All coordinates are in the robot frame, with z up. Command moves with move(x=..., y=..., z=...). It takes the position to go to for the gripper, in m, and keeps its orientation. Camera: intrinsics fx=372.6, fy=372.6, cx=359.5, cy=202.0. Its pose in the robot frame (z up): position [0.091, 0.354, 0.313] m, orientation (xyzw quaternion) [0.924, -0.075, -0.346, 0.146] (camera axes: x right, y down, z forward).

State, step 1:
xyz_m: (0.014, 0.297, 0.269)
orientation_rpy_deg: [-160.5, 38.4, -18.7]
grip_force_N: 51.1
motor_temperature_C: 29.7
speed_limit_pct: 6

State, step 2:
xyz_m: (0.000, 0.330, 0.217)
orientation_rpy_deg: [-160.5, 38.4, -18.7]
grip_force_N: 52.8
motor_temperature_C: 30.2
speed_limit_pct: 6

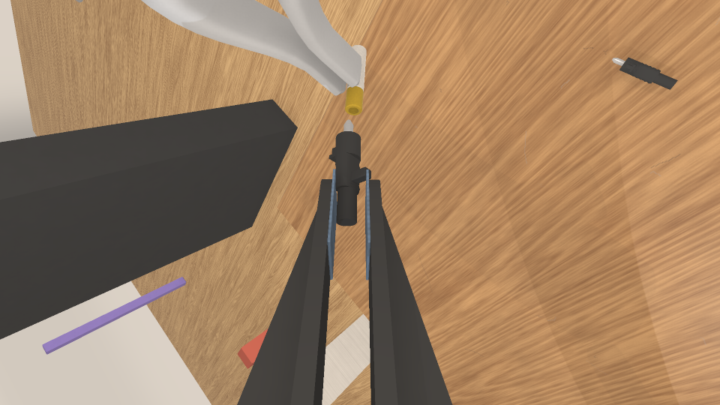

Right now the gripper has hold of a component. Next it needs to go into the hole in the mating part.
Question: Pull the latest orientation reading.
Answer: [-160.5, 38.4, -18.7]
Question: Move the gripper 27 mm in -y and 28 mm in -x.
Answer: move(x=-0.028, y=0.303, z=0.217)
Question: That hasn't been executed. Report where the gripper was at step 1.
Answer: (0.014, 0.297, 0.269)
